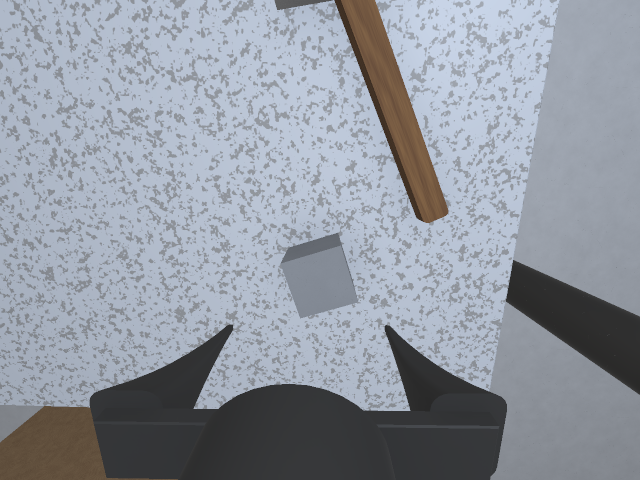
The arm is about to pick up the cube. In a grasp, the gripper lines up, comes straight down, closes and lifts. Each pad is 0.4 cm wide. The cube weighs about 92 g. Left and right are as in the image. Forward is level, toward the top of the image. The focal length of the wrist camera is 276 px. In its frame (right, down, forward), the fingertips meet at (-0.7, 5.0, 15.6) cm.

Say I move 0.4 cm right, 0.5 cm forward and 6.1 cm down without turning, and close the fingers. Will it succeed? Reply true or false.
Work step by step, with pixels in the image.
Open fingertips: (263, 280) and (374, 280)
Their height above the table: 4.0 cm
Way in: clear.
The fingers overlap it by 0.7 cm from their tips.
Width at the pads: 4.9 cm
Once gripped, the pads press on it about 15° from head-on.
Weight: about 92 g
Center of mass: (320, 272), 0.2 cm horizontally from the middle of where it's gripped
The pads can hold that.
Answer: true

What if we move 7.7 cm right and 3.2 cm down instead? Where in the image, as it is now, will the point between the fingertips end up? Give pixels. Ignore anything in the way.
(424, 303)

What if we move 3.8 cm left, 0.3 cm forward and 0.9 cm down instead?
(245, 315)
